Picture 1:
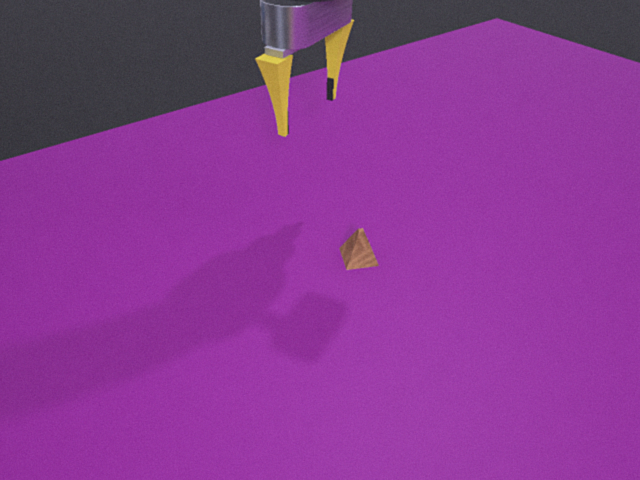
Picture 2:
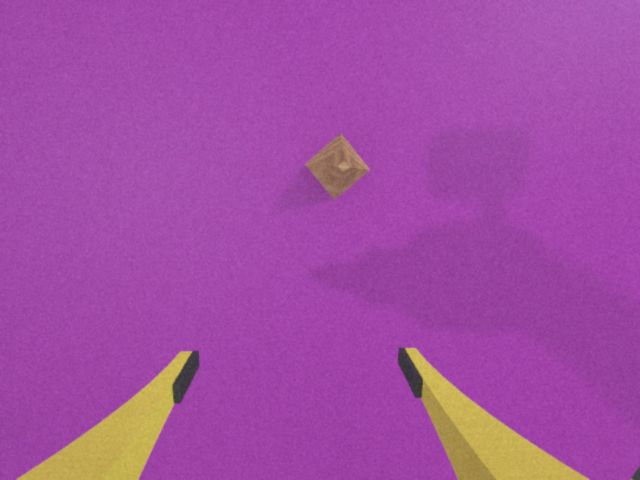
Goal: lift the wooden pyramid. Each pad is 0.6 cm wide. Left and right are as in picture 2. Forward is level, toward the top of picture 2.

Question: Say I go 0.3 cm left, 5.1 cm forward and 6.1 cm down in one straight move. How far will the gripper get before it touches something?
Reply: All the way
